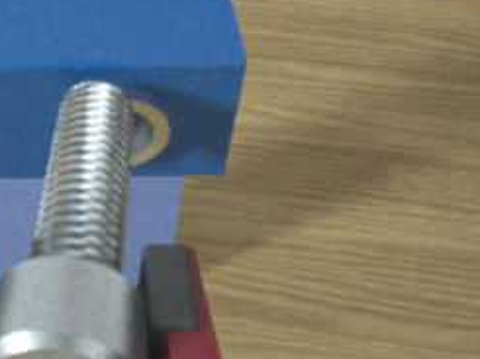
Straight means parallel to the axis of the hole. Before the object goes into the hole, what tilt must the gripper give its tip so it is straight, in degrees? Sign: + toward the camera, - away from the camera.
+10°
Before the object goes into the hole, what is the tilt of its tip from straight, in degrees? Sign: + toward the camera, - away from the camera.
-10°
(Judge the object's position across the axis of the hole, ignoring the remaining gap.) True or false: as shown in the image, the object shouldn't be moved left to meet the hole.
True
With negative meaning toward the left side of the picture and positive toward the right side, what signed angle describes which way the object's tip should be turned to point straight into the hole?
-7°
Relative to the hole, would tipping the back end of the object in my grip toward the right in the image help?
Yes
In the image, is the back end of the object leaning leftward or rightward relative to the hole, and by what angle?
Leftward, 7°
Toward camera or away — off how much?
12 mm toward the camera.
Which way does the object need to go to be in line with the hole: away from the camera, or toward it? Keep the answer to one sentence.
It needs to go away from the camera.
